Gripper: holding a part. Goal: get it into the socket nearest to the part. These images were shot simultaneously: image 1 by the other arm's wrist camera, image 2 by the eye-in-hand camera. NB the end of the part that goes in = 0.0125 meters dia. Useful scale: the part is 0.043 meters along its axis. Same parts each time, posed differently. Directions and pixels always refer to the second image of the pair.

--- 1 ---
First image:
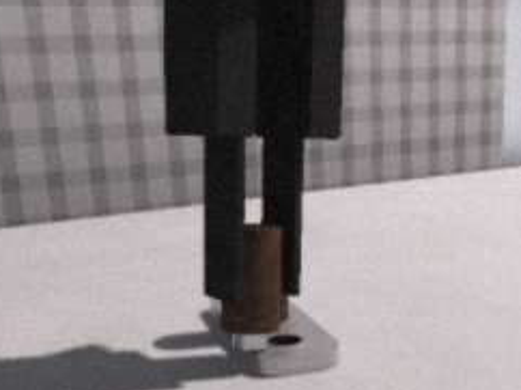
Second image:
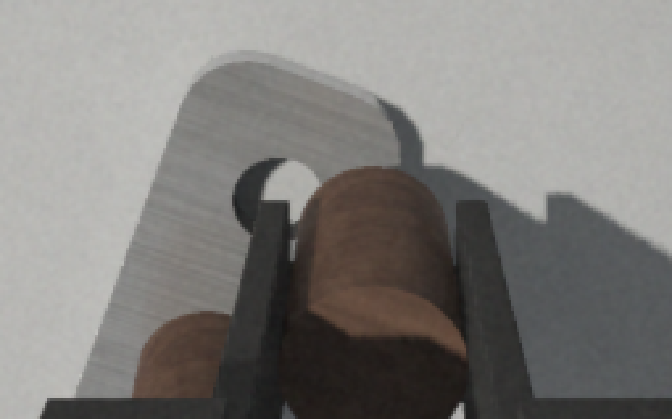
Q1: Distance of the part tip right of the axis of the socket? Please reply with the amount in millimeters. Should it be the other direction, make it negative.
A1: 13.1
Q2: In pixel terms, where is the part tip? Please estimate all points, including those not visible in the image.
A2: (373, 217)
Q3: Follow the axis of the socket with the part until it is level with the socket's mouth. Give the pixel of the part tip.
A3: (372, 215)
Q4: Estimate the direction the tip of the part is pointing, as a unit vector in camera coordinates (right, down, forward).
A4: [0.00, -0.38, 0.92]

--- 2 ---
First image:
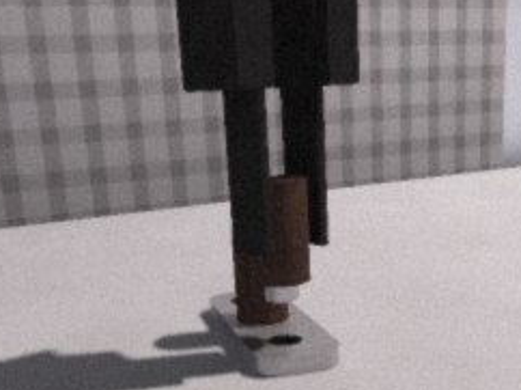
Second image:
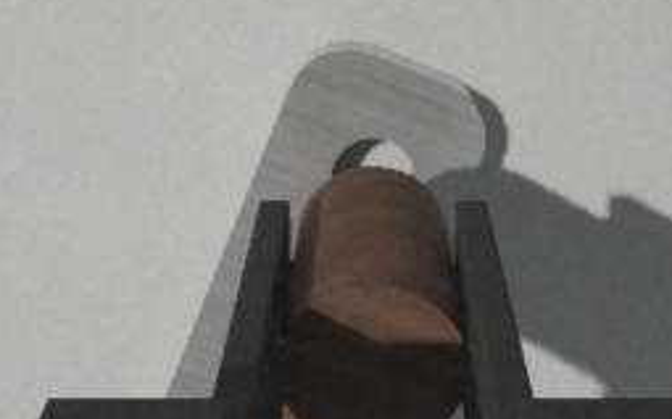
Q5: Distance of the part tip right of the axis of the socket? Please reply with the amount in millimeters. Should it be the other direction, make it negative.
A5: 0.0
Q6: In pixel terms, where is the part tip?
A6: (373, 217)
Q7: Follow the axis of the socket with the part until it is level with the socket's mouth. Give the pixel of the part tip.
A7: (373, 177)
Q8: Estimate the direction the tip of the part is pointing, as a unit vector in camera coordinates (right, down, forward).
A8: [0.00, -0.38, 0.92]

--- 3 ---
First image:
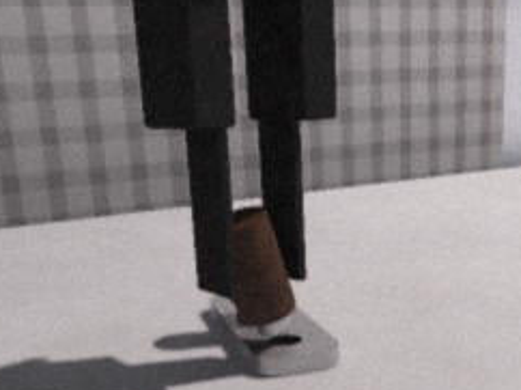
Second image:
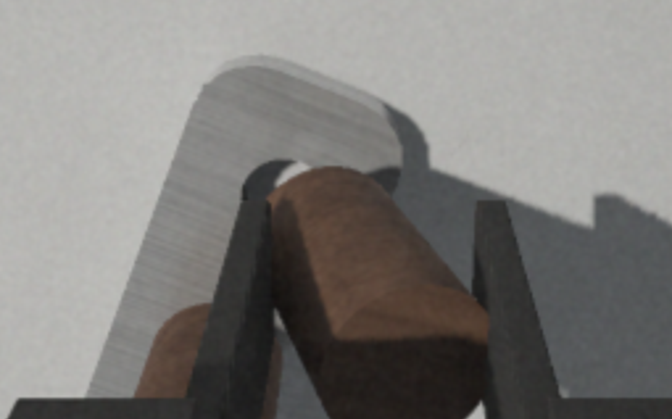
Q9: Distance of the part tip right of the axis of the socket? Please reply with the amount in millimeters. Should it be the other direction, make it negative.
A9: 4.5
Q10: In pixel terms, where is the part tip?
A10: (312, 217)
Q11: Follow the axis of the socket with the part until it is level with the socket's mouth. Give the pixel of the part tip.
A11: (314, 200)
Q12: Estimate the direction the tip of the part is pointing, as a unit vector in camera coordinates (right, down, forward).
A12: [-0.30, -0.38, 0.87]

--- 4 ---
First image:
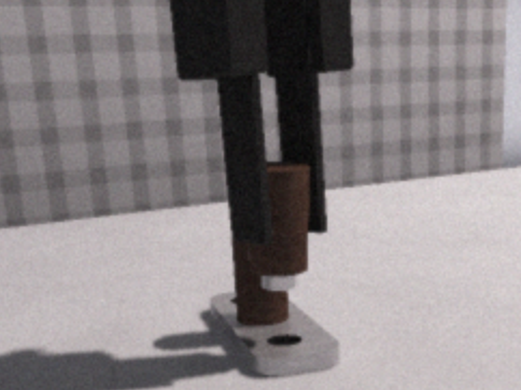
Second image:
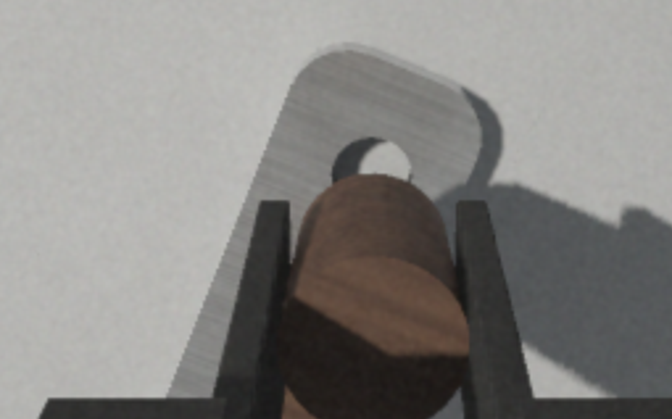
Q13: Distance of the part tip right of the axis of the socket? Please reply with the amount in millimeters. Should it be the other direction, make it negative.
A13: 0.2
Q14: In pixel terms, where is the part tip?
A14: (372, 231)
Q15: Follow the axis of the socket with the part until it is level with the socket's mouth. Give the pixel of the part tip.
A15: (372, 185)
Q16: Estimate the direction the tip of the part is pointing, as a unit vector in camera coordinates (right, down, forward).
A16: [0.00, -0.27, 0.96]
